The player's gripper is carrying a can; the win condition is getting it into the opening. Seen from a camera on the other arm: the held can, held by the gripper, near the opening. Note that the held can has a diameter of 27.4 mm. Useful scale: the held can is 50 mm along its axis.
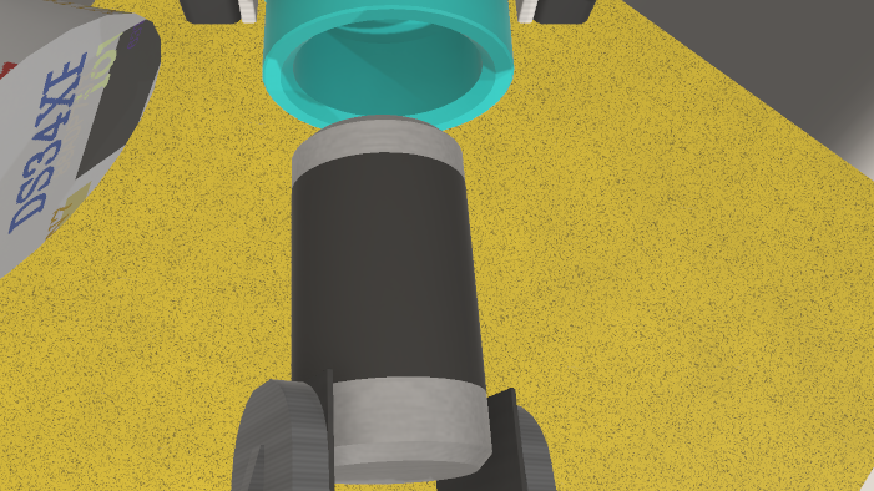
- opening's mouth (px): [387, 81]
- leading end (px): [376, 151]
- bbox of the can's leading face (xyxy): [304, 114, 448, 182]
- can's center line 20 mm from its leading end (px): [382, 268]
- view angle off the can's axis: 62°
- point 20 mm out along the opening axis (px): [389, 194]
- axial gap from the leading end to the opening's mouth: 10.9 mm
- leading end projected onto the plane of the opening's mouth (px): [375, 92]
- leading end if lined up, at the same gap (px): [388, 141]
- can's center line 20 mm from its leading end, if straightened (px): [377, 269]
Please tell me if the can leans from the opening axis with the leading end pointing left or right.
left
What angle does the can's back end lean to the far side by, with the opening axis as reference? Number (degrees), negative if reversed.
-1
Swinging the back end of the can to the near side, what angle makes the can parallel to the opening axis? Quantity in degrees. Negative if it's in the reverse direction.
-1
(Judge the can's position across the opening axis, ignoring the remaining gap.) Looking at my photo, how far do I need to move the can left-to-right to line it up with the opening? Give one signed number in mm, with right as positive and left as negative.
+2.0 mm
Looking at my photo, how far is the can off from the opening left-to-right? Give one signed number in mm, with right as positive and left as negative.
-2.0 mm
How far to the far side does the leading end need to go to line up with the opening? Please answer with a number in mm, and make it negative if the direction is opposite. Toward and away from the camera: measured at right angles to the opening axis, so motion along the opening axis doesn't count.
-3.4
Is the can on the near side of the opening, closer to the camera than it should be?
No
